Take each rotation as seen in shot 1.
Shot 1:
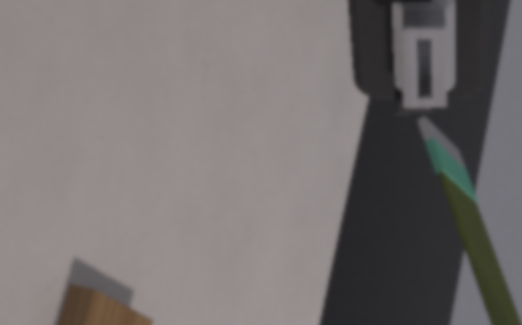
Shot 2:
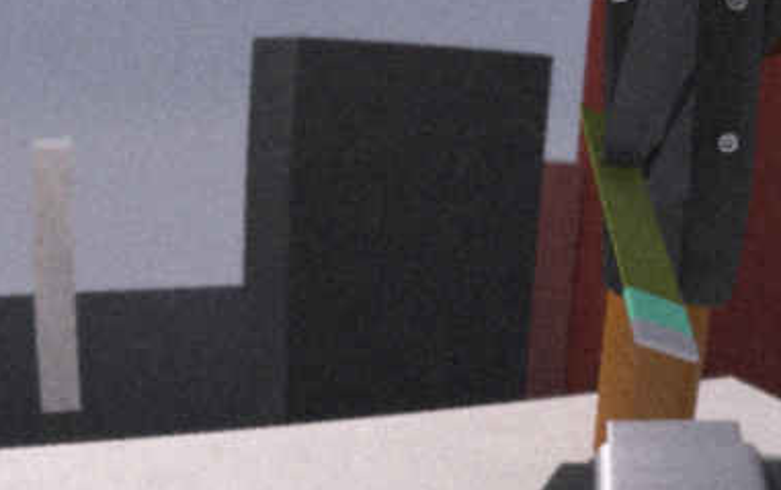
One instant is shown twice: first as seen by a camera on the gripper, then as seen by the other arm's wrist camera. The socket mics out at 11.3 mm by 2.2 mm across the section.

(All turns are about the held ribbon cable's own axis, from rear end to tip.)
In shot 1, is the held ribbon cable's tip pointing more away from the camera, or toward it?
Away
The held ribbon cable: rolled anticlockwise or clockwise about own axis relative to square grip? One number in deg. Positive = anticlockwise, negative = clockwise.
29.8
